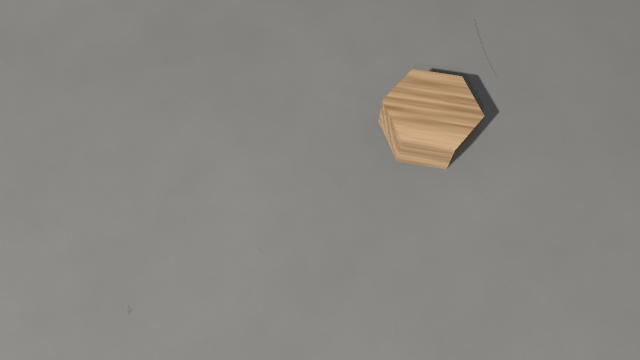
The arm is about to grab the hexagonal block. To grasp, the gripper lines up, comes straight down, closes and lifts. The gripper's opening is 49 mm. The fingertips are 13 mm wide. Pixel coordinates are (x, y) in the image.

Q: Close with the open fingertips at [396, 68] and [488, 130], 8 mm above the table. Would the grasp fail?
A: No
